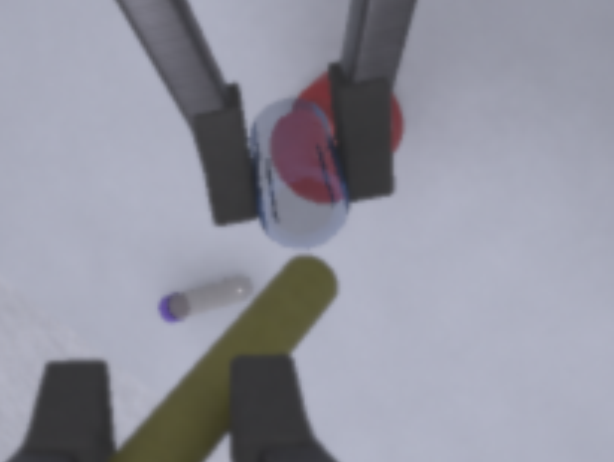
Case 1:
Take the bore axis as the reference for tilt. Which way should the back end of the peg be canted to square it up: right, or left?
It should be canted right.
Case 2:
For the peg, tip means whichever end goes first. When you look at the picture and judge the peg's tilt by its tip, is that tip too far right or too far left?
The tip is too far right.
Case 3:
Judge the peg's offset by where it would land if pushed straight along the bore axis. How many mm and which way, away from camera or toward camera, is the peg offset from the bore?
2.9 mm away from the camera.
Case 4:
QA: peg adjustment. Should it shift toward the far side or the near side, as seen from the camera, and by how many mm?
Near side, 2.9 mm
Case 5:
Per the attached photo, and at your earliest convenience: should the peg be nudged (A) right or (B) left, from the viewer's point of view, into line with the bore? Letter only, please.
A
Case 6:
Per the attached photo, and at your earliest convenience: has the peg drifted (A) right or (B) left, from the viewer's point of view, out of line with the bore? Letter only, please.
B
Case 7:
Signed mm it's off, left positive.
1.0 mm
